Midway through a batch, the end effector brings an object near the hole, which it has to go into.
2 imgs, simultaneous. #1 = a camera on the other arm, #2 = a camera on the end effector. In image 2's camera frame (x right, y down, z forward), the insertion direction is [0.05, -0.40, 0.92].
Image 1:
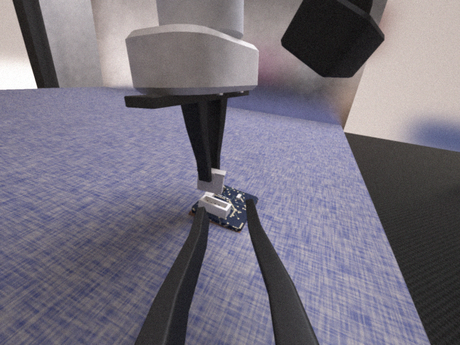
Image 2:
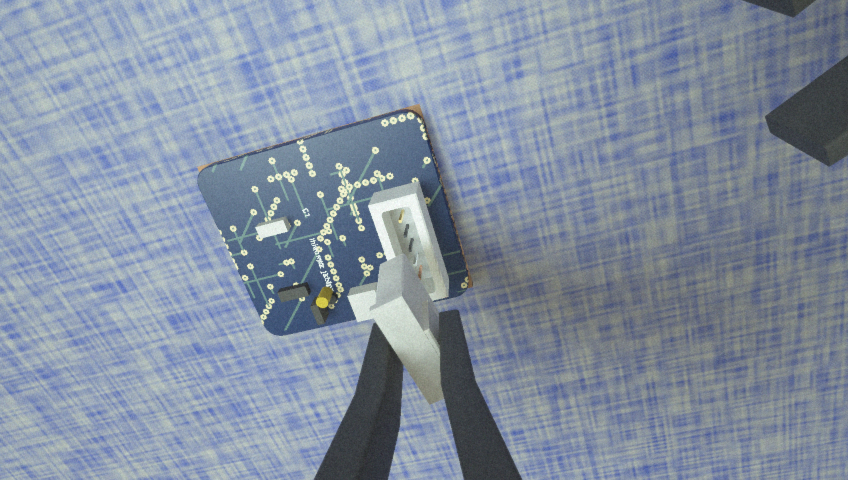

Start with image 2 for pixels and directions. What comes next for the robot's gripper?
Tilt the object's tail end 4 deg left and 2 deg farther from the camera, pivoting on its leading end. Twist it 11 deg clockwise, as seen from its tail end. Shift the object 3 mm left and 6 mm closer to the camera. Then push it straight in.
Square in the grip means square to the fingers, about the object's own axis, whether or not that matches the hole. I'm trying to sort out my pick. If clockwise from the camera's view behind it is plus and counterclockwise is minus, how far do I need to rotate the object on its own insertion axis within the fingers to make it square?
15°
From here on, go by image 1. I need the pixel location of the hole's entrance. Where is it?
[215, 201]
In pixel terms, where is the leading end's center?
[209, 190]
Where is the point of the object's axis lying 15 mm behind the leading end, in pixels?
[211, 177]
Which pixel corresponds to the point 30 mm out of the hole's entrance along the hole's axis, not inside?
[219, 174]
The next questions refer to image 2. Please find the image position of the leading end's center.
[415, 298]
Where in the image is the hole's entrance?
[409, 253]
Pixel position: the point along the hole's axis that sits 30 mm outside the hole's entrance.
[396, 316]
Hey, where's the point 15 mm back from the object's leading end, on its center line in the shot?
[416, 332]
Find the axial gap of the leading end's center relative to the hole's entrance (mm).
10
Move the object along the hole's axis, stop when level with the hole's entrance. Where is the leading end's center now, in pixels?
[418, 278]
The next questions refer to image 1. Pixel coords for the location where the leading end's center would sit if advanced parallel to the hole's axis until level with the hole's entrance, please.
[208, 199]
